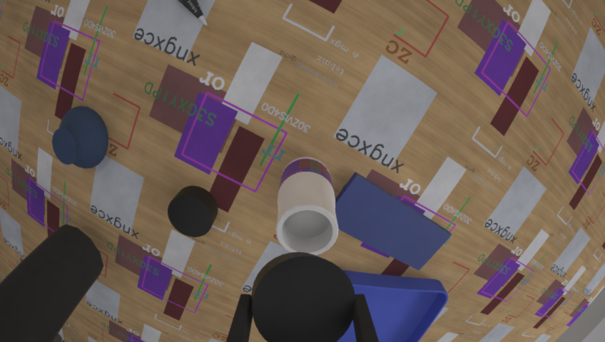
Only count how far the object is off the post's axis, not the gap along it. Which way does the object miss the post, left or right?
left
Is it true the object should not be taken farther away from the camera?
Yes
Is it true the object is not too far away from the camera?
No
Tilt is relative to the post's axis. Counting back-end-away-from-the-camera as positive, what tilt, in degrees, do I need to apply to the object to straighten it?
32.6 degrees
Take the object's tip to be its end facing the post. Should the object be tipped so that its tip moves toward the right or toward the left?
Its tip should move toward the right.
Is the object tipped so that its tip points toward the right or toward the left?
Its tip points toward the left.
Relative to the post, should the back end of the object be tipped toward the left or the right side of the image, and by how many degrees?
Toward the left side, 10.8 degrees
